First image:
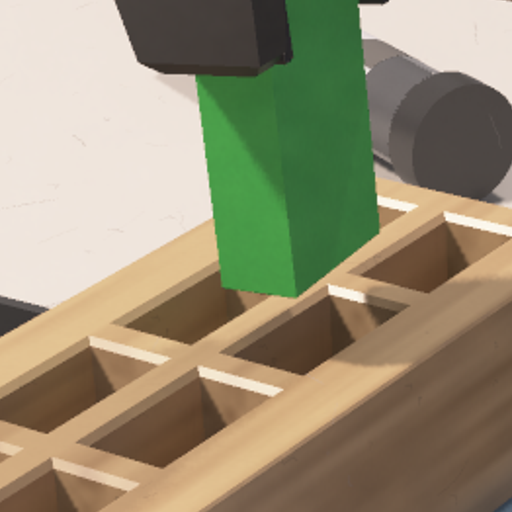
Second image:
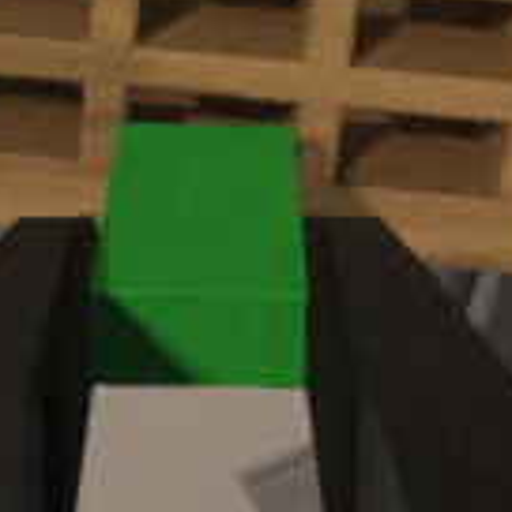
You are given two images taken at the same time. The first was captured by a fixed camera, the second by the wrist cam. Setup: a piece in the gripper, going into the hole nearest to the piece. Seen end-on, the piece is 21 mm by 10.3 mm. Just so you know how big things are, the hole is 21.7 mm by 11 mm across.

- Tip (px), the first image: (302, 260)
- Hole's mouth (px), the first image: (315, 328)
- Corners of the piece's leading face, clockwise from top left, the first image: (222, 288), (308, 224), (380, 233), (296, 299)
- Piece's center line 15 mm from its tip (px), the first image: (289, 144)
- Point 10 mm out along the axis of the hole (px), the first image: (311, 253)
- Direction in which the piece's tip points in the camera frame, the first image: [0.06, 0.85, 0.52]
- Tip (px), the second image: (205, 162)
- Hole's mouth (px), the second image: (210, 137)
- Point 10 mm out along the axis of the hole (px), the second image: (210, 172)
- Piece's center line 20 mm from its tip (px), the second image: (202, 235)
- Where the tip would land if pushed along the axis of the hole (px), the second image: (206, 130)
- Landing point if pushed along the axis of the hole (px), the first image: (306, 329)

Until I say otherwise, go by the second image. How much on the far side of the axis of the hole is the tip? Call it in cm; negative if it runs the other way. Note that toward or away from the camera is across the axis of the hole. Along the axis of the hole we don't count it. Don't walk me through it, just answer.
-0.10

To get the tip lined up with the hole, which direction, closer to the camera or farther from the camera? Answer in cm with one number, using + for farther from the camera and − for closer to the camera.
0.10

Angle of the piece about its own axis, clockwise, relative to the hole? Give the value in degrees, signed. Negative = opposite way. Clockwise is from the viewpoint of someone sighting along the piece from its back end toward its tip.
-6

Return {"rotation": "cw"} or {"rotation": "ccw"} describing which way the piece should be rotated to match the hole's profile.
{"rotation": "cw"}

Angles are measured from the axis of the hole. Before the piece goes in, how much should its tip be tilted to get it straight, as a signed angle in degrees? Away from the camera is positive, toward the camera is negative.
-3°

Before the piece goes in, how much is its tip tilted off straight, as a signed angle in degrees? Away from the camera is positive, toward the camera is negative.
+3°

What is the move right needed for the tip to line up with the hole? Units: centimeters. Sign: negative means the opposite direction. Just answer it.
0.06

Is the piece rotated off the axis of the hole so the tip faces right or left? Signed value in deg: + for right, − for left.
1

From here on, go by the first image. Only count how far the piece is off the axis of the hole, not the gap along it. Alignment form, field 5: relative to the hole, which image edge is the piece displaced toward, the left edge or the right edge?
Left edge

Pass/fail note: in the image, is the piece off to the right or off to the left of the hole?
Off to the left

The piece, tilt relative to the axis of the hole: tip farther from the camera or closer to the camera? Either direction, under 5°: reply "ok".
ok

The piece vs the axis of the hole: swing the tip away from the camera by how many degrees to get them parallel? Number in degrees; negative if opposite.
1
